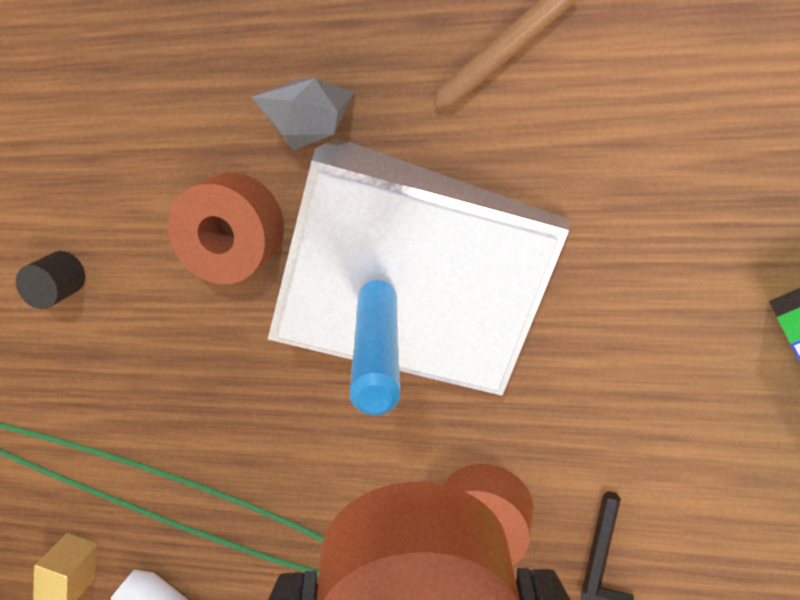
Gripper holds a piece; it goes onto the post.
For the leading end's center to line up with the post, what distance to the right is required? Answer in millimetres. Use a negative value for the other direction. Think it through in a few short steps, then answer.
Leading end at (414, 555), post at (374, 399)
Gap along the axis ≈ 48.1 mm
Pushed straight on, it lands at (408, 402)
Its miss has a component of 33.3 px to the right
Scale that way ≈ 4.37 px/mm
Offset = 33.3 / 4.37 = 7.6 mm
=> -7.6
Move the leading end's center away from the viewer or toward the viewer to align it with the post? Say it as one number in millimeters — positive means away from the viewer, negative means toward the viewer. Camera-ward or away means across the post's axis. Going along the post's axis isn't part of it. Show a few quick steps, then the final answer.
Leading end at (414, 555), post at (374, 399)
Gap along the axis ≈ 48.1 mm
Pushed straight on, it lands at (408, 402)
Its miss has a component of 4.0 px away from the viewer
Scale that way ≈ 3.7 px/mm
Offset = 4.0 / 3.7 = 1.1 mm
=> -1.1
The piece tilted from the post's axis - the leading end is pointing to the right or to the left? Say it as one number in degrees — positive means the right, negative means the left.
-1
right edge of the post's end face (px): (391, 398)
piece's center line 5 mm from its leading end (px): (415, 576)
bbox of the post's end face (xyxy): [358, 385, 391, 412]
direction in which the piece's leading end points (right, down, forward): [-0.03, -0.43, 0.90]
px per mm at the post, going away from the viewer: 3.7
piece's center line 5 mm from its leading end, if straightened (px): (415, 576)
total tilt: 1 deg
